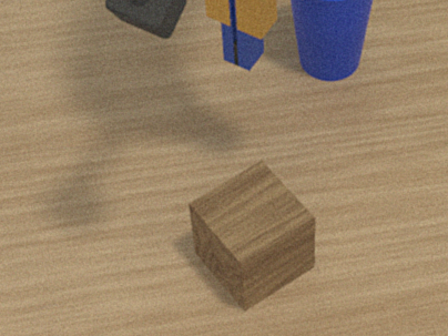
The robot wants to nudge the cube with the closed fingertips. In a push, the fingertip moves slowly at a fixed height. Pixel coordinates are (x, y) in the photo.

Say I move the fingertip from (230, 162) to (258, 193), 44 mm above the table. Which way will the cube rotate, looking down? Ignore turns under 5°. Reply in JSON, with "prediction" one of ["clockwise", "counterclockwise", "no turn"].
{"prediction": "clockwise"}
